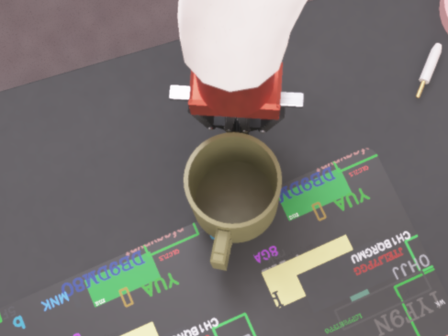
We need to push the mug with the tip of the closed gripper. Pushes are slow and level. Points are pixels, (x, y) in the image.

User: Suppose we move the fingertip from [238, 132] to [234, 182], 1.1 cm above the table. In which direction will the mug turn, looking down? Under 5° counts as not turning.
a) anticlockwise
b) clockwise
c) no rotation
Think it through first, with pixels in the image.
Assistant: In the image, it goes mostly down.
The center of mass is at [232, 198]. Projected to the push's height, it's at [233, 204].
The push's line passes through the center of mass.
Pushing down, through the center of mass, slides it with almost no turn.
Answer: c
